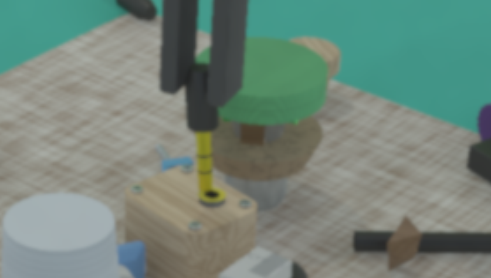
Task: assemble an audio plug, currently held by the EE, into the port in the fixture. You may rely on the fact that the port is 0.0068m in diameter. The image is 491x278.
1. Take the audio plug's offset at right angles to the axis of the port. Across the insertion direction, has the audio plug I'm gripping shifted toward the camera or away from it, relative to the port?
It has shifted away from the camera.
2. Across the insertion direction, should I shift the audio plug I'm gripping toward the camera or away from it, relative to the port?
I should shift it toward the camera.
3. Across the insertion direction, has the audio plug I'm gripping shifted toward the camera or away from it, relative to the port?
It has shifted away from the camera.
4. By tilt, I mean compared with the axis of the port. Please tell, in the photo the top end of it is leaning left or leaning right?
left
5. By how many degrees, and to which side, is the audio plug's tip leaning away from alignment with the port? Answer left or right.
4 degrees, right
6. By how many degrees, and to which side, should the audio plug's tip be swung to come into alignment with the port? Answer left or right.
4 degrees, left
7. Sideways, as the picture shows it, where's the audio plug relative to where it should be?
Too far left
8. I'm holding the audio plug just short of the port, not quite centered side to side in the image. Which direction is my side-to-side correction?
Rightward.
